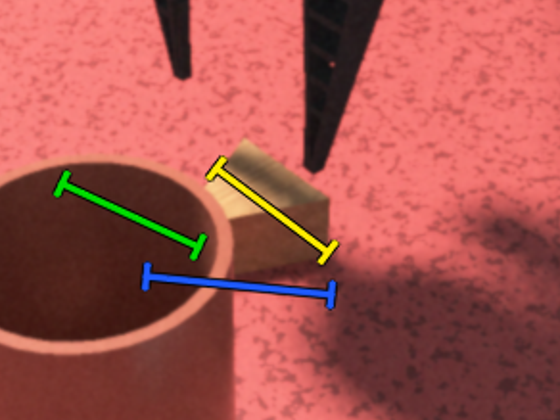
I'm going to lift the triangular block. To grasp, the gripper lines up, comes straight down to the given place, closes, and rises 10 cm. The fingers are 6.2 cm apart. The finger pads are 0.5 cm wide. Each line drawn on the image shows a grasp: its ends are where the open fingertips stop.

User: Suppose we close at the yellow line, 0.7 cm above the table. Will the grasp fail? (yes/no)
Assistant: no
